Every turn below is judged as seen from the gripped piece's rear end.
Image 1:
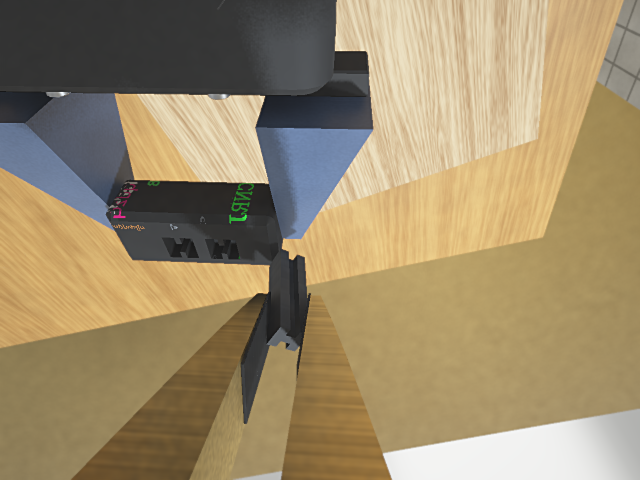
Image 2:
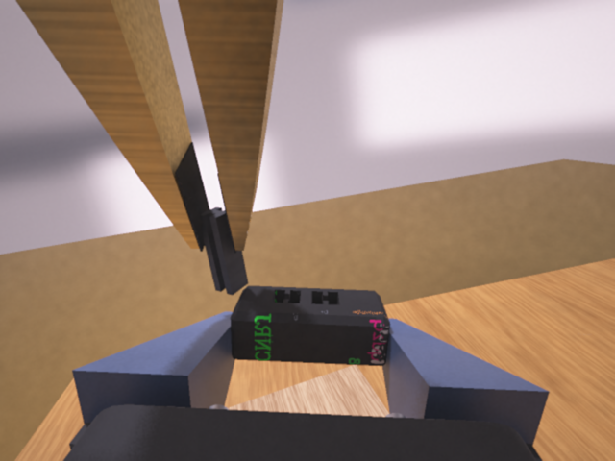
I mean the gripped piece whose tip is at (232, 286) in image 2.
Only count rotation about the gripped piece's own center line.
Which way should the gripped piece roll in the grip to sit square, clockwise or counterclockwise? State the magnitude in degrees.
counterclockwise, 30°
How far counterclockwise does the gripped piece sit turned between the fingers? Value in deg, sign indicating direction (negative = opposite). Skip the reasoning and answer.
-30
